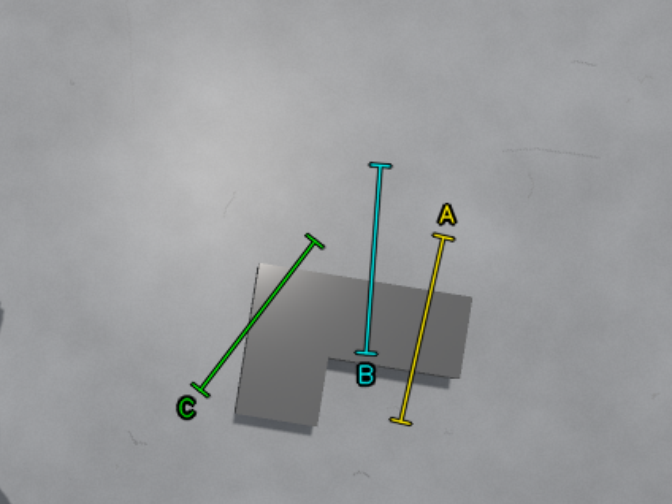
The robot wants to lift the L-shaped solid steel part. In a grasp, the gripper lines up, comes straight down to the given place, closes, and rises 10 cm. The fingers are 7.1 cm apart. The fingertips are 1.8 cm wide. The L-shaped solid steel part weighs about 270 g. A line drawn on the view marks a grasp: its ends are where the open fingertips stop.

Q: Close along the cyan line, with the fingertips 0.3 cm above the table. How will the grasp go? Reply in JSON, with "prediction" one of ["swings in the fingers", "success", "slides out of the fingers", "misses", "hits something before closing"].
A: {"prediction": "hits something before closing"}
